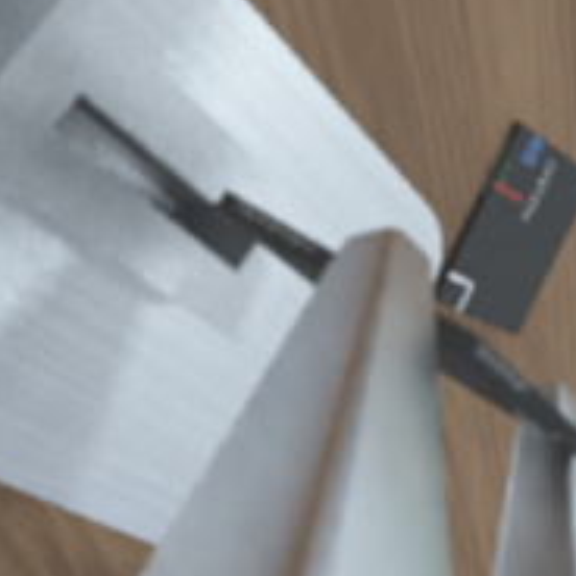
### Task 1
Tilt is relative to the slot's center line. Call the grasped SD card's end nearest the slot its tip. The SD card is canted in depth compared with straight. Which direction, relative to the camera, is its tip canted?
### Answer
Toward the camera

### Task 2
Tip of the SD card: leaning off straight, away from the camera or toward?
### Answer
Toward

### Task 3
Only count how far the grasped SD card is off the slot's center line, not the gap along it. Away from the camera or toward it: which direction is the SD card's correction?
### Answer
Toward the camera.

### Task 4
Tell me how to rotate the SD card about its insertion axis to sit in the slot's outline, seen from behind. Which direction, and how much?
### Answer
Clockwise, 2.0 degrees

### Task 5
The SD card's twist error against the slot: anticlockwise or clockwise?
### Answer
The twist error is anticlockwise.

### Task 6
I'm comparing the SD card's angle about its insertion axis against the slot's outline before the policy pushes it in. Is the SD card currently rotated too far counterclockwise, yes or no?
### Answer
Yes.
